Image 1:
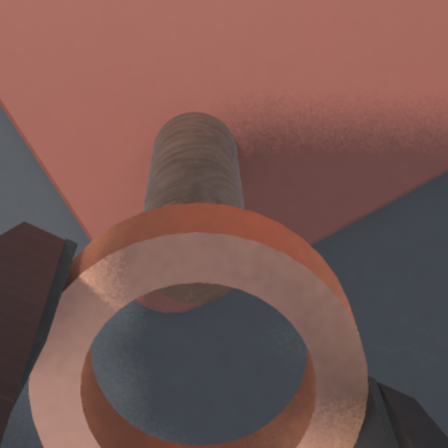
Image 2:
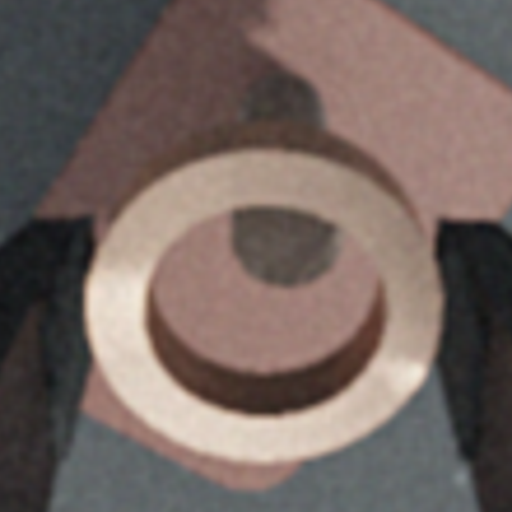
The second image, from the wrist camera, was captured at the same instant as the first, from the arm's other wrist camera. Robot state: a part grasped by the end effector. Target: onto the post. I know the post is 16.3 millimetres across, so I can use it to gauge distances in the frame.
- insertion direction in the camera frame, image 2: [-0.01, -0.30, 0.95]
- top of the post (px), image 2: (287, 236)
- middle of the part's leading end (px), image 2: (264, 274)
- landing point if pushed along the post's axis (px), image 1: (199, 286)
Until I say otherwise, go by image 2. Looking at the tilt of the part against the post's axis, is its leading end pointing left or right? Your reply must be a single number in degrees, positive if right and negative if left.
0
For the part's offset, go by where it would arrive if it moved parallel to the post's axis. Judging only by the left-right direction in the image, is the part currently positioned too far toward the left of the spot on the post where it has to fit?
Yes
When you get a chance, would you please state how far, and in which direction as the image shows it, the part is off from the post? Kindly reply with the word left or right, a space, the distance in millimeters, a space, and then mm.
left 3.1 mm
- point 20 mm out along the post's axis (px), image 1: (192, 308)
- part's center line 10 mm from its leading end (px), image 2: (264, 314)
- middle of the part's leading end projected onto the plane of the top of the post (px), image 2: (264, 206)
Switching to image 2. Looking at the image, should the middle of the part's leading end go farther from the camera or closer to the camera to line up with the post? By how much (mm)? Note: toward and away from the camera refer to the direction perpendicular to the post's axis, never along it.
farther, 4.6 mm
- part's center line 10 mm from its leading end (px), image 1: (198, 388)
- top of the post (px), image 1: (193, 251)
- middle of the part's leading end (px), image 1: (199, 350)
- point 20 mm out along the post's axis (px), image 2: (290, 305)
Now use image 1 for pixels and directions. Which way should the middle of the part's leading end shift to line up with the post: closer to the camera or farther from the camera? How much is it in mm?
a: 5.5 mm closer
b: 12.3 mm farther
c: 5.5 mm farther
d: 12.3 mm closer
a
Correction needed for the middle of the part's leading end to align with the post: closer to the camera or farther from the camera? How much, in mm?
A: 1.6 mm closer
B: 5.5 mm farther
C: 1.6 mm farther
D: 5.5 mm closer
D
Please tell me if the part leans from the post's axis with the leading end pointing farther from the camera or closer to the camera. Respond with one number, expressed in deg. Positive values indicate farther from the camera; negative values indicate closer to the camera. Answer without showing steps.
0
